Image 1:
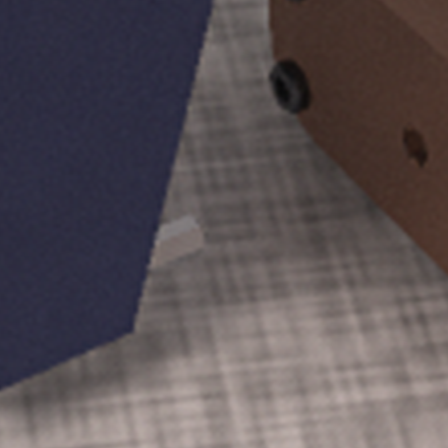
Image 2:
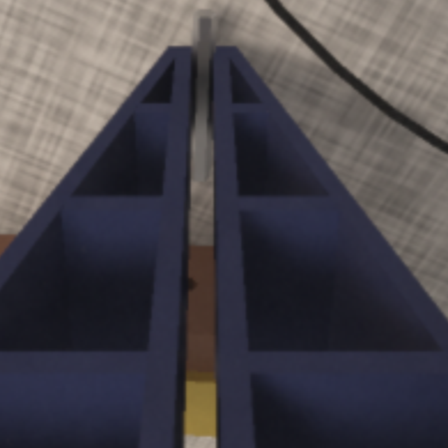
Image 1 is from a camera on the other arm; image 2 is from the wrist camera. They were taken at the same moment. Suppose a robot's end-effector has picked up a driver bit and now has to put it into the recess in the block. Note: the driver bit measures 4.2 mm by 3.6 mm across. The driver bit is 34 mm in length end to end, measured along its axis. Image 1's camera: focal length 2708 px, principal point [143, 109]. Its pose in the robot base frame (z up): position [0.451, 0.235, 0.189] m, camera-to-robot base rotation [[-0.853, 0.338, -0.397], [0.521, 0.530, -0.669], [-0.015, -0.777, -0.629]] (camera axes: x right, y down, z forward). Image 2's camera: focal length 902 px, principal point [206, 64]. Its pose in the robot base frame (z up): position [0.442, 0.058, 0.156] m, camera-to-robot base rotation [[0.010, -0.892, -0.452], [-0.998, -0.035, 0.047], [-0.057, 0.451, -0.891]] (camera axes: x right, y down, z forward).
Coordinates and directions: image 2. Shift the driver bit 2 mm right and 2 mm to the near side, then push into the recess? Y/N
No. That move goes the wrong way. Turn the driver bit 3° clockwise, as seen from its back end. Move the driver bit 2 mm left and 2 mm to the near side. Then slide it straight in.
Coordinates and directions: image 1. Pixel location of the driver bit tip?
[198, 233]
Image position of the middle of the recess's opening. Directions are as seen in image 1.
[414, 145]
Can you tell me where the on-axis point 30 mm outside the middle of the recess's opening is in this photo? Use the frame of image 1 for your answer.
[157, 250]
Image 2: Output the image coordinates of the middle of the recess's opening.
[187, 283]
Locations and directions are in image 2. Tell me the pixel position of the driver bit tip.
[199, 177]
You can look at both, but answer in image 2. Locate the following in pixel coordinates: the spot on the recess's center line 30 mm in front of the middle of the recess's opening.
[189, 156]
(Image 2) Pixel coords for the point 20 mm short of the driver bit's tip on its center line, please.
[202, 83]
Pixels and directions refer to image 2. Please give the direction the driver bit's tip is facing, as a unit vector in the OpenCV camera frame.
[-0.03, 0.89, 0.45]
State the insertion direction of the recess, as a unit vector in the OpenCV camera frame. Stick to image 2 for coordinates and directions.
[-0.03, 0.89, 0.45]
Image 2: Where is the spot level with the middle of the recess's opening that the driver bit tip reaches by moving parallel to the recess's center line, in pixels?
[196, 278]
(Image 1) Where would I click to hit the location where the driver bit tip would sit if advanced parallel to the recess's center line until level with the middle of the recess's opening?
[403, 150]
